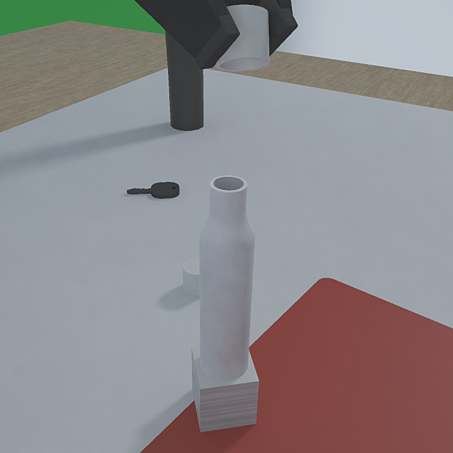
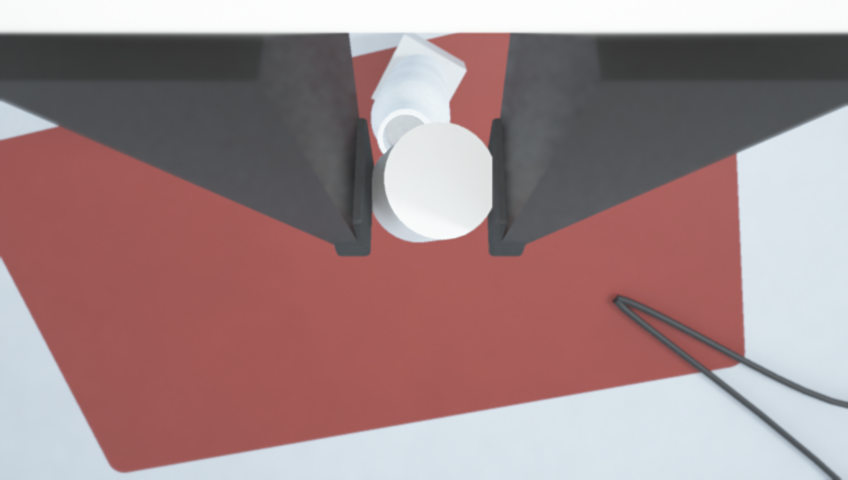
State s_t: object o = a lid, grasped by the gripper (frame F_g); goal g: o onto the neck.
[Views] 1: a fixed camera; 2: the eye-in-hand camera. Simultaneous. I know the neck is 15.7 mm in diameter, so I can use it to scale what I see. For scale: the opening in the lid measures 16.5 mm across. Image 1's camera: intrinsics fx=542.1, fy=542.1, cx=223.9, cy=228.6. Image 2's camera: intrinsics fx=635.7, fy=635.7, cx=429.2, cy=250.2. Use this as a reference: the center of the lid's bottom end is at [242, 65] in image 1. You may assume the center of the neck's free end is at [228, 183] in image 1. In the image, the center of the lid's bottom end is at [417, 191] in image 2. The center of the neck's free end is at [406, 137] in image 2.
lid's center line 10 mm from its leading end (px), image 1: [241, 38]
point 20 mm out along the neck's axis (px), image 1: [229, 138]
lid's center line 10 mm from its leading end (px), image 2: [430, 186]
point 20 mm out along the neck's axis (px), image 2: [401, 155]
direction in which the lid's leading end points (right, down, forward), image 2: [-0.25, 0.02, 0.97]
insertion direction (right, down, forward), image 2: [0.02, -0.38, 0.92]
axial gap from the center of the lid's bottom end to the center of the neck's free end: 48 mm
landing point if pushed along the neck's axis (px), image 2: [423, 139]
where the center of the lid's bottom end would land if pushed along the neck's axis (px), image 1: [238, 180]
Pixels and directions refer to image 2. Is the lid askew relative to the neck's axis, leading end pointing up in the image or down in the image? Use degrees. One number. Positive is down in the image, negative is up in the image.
23
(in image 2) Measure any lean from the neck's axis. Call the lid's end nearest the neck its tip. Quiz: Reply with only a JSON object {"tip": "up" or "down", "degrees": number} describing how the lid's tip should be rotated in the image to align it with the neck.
{"tip": "up", "degrees": 23}
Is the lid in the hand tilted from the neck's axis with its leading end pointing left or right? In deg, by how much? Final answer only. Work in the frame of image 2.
15° left
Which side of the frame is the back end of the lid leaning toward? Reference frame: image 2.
Right
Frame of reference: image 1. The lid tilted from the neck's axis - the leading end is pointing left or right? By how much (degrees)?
4° right
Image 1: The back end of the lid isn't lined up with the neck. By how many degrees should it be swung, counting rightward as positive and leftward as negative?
+4°
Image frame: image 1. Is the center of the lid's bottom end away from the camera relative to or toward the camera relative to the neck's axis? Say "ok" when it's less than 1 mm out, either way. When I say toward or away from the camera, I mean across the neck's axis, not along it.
away
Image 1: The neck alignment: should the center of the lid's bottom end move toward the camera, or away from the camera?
toward
